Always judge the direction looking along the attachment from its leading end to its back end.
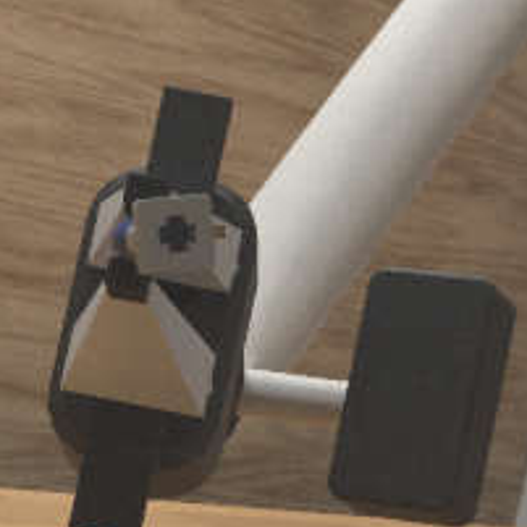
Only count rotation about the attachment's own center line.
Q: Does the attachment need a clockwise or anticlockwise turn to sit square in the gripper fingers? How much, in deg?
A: clockwise, 18.2 degrees
